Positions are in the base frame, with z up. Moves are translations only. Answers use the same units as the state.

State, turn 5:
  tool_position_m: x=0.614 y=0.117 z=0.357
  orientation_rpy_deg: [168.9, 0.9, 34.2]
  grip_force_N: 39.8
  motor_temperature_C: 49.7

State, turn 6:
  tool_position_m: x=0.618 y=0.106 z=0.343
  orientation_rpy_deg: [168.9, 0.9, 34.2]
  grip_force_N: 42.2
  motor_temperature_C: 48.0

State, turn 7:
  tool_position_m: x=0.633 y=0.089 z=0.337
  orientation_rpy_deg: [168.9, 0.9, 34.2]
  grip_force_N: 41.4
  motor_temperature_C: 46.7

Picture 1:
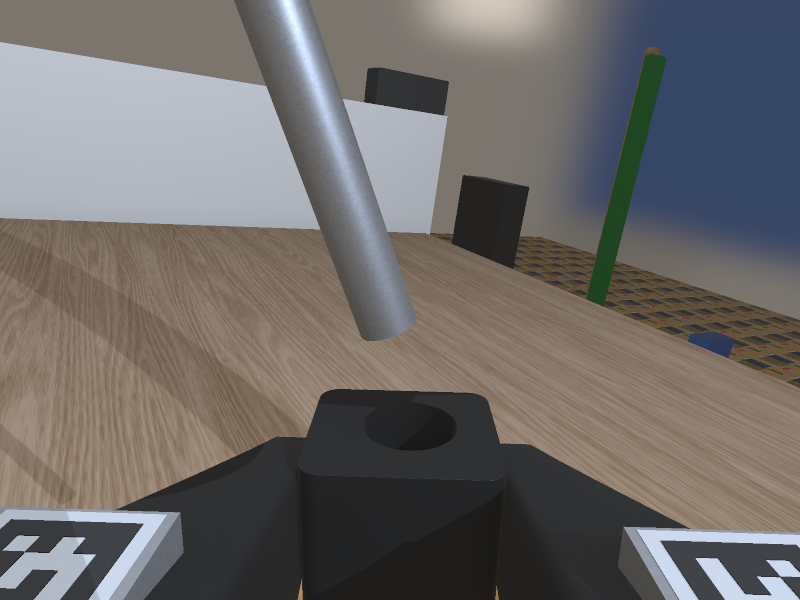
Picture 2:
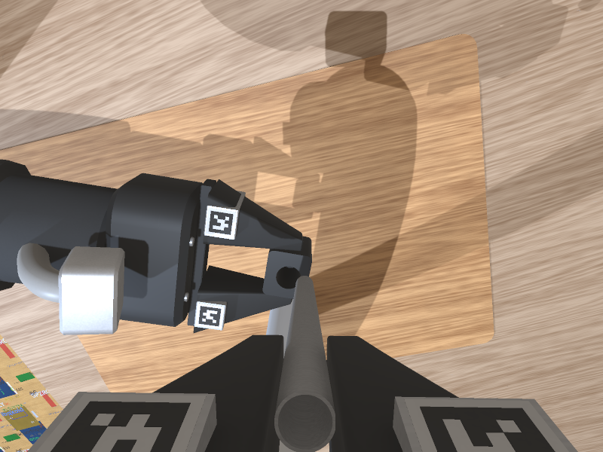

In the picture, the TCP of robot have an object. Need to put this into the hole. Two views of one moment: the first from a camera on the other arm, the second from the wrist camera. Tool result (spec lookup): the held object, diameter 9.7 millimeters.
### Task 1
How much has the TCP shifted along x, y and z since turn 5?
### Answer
x=0.019 y=-0.028 z=-0.020
